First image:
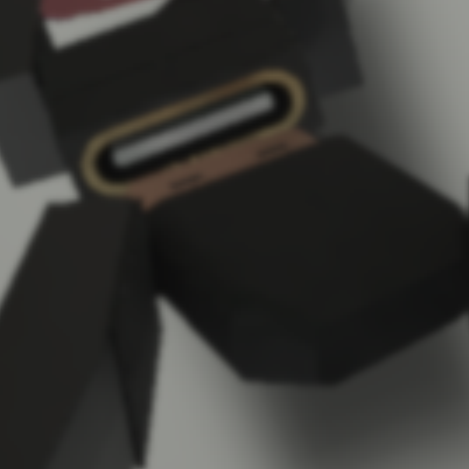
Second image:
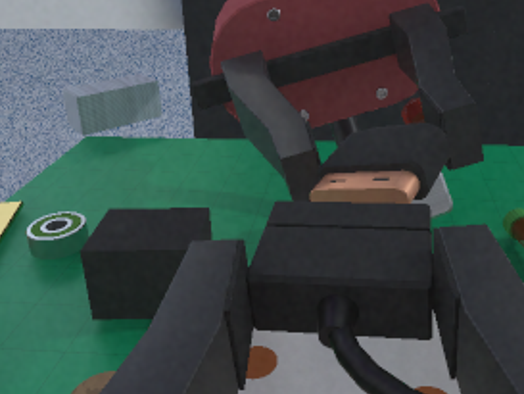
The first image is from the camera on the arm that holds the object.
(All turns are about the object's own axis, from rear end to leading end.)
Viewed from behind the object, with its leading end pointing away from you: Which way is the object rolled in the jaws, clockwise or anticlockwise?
clockwise
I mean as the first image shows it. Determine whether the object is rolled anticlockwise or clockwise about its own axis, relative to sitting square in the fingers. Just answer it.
clockwise
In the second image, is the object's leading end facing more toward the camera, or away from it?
toward
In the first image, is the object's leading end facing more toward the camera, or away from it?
away
